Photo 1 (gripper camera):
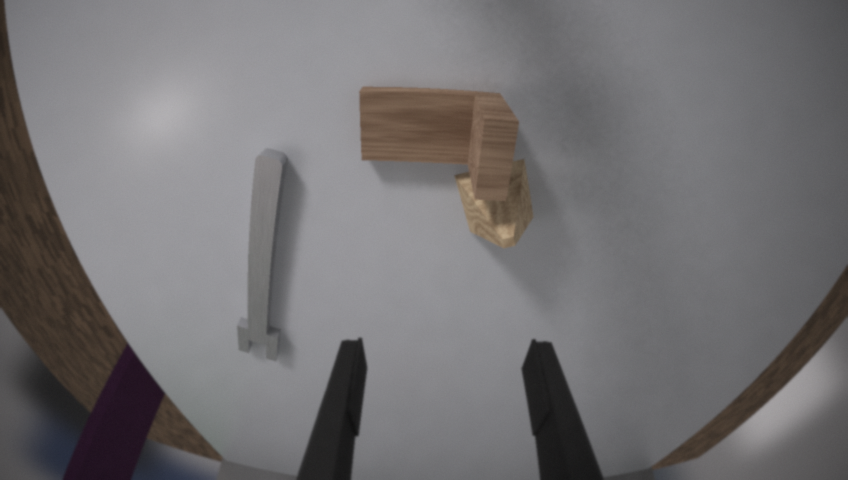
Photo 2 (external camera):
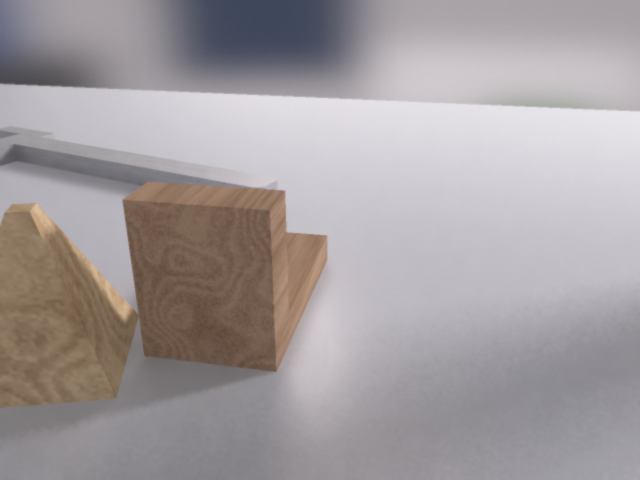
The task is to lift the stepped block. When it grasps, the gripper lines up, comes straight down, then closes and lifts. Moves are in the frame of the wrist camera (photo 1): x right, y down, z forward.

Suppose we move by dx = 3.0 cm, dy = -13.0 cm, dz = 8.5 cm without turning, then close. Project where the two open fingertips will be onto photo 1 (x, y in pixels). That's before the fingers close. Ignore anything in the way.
(444, 70) and (531, 75)

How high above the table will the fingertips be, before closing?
1.4 cm

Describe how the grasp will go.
The fingers miss it, and close on air.
